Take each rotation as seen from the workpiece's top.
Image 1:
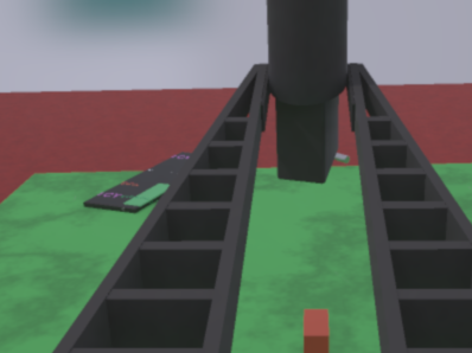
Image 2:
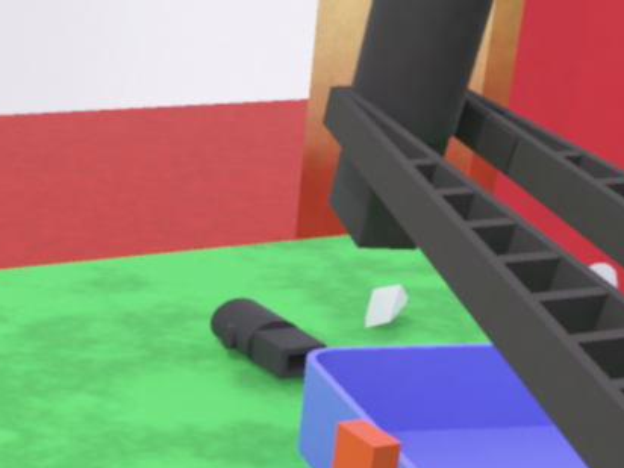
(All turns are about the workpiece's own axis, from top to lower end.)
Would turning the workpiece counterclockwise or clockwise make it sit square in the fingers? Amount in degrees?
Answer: 12° counterclockwise
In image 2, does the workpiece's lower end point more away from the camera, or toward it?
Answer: away
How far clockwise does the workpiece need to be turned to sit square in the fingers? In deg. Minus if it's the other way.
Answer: -12
